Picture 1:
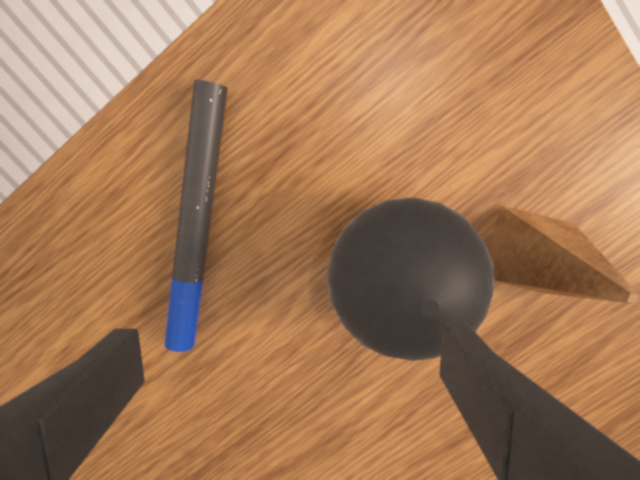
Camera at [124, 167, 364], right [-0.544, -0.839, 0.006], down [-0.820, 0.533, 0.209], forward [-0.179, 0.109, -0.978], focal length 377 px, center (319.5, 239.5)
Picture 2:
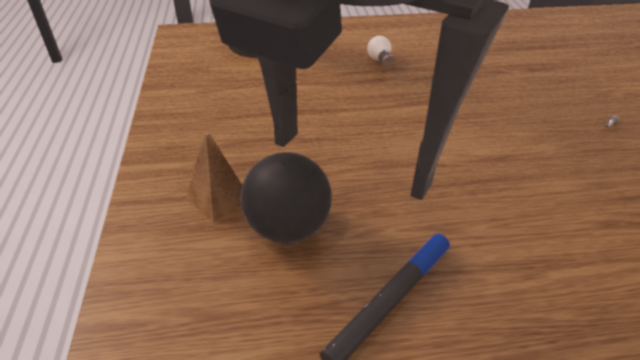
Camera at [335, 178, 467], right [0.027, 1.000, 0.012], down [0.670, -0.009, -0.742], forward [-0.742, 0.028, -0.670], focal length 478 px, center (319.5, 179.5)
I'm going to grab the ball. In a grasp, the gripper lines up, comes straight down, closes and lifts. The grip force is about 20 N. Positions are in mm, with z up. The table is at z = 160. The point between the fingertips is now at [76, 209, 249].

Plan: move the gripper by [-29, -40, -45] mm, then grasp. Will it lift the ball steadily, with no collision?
Yes

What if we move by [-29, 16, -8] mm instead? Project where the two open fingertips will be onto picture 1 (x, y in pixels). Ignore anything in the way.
[167, 425] and [433, 420]

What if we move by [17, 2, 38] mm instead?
[9, 391] and [448, 382]

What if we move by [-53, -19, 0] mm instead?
[279, 444] and [560, 438]

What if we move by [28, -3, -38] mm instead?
[148, 254] and [385, 249]

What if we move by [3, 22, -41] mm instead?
[140, 328] and [364, 323]

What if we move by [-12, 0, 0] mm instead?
[165, 383] and [457, 378]

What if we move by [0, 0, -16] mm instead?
[161, 334] and [427, 329]
